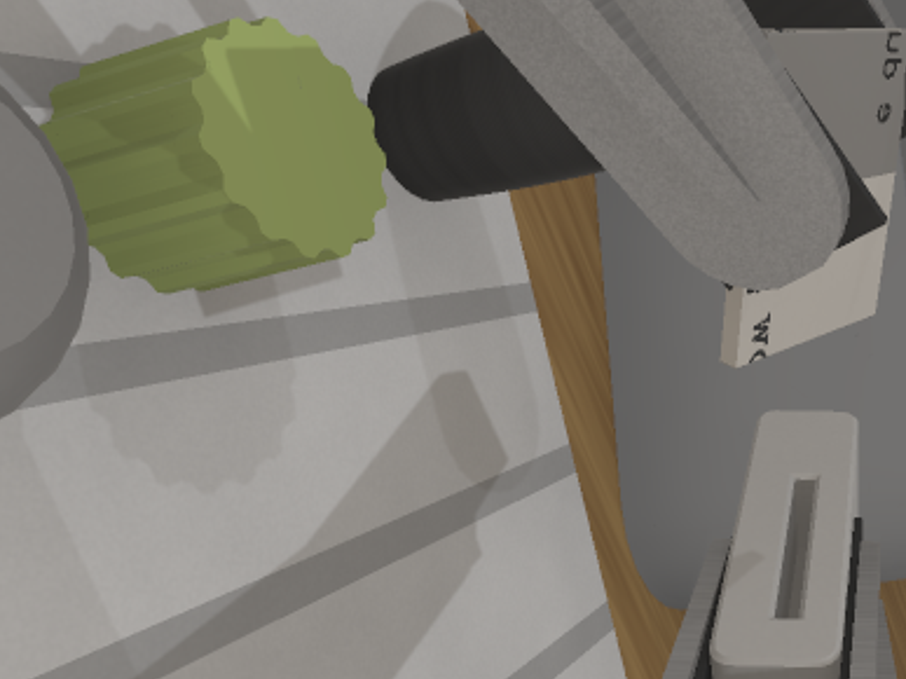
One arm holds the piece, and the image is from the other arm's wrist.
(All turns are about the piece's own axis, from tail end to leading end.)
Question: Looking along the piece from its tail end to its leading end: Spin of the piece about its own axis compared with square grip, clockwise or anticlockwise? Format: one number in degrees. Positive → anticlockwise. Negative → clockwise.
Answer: -22.4
